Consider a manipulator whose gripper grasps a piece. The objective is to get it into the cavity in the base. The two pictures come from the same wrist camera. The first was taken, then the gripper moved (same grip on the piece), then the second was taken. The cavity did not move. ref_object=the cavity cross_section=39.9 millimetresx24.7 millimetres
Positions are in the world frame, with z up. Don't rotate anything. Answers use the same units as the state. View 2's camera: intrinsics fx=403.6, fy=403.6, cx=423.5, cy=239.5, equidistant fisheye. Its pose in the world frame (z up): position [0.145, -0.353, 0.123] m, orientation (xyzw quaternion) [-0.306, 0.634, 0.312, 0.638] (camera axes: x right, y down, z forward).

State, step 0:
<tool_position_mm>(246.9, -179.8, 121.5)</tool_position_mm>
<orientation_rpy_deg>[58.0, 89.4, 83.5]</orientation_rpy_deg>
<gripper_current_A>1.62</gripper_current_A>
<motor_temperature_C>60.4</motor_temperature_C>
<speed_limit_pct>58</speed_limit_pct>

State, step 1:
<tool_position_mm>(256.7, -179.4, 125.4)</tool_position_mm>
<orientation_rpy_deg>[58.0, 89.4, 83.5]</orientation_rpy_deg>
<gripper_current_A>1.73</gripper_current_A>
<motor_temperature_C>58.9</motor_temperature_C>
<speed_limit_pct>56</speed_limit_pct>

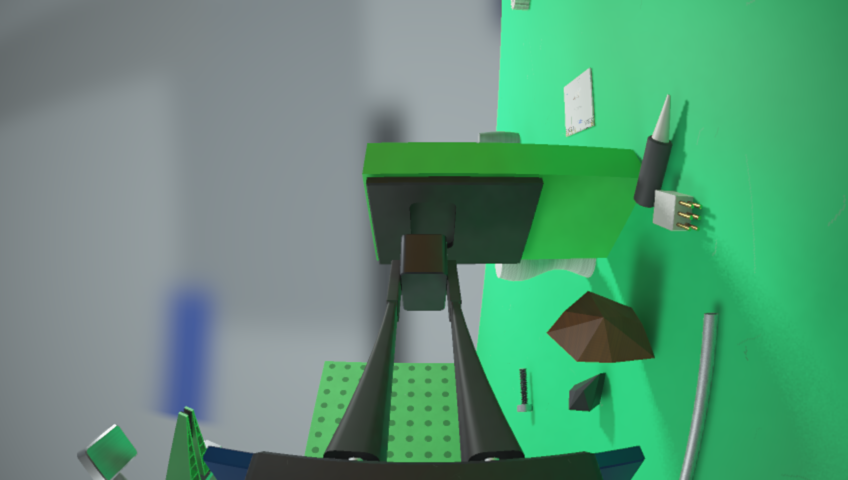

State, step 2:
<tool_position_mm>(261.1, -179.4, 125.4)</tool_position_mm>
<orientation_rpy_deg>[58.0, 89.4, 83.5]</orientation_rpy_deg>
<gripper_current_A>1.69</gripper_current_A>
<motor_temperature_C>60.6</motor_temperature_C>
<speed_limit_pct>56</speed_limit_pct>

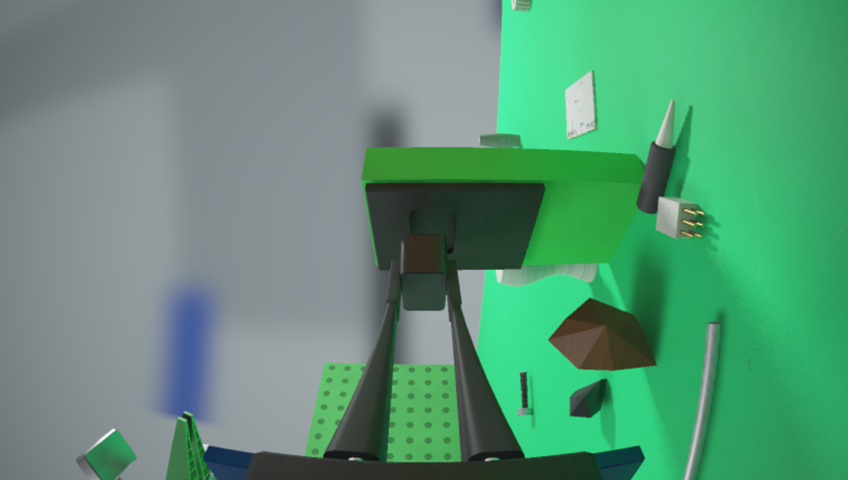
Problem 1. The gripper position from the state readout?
(261.1, -179.4, 125.4)
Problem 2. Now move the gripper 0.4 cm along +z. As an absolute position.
(261.1, -179.4, 129.4)
